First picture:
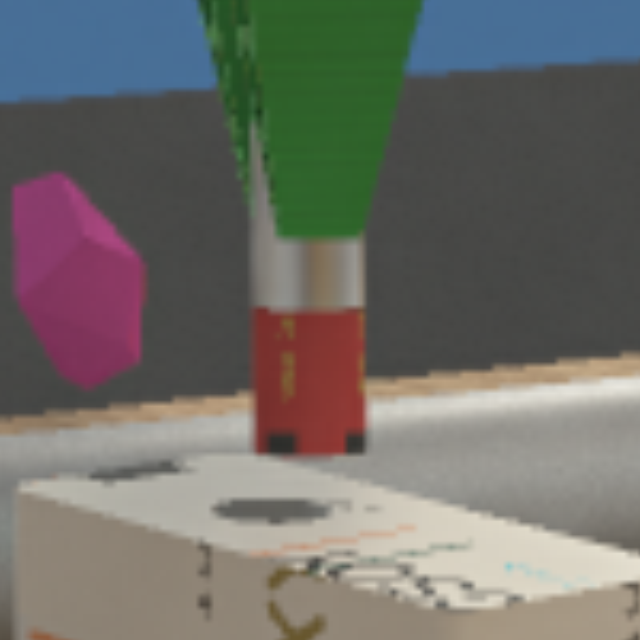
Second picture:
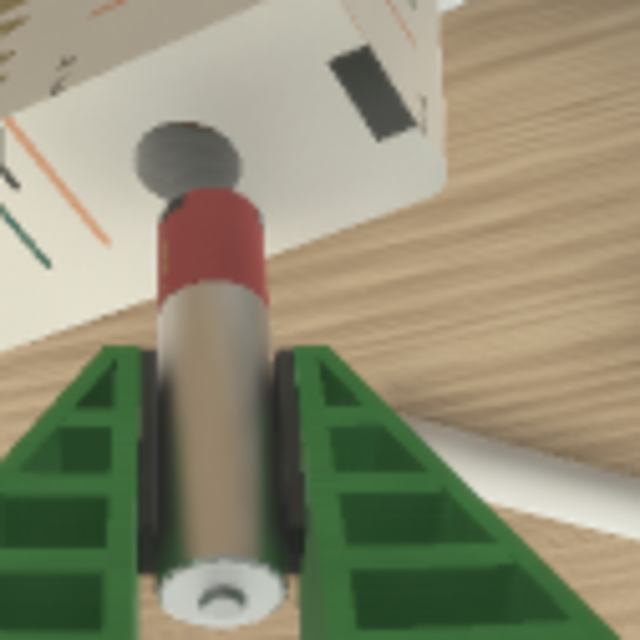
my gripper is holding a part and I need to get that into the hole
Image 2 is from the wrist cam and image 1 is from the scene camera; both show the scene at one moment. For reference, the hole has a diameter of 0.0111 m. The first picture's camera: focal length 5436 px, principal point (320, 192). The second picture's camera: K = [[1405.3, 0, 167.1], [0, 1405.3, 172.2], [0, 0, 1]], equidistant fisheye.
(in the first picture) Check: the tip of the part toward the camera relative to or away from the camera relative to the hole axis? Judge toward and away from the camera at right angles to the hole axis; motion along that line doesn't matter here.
Away

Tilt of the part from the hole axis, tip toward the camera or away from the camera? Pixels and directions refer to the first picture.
Toward
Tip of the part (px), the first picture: (309, 454)
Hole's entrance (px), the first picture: (272, 510)
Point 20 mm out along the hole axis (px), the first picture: (274, 295)
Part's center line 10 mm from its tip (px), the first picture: (309, 345)
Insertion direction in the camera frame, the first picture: [-0.01, 0.99, 0.15]
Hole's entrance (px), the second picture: (187, 164)
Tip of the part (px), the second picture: (210, 224)
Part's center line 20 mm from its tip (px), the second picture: (215, 372)
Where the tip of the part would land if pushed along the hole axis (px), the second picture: (215, 195)
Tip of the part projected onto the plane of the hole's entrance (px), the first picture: (308, 502)
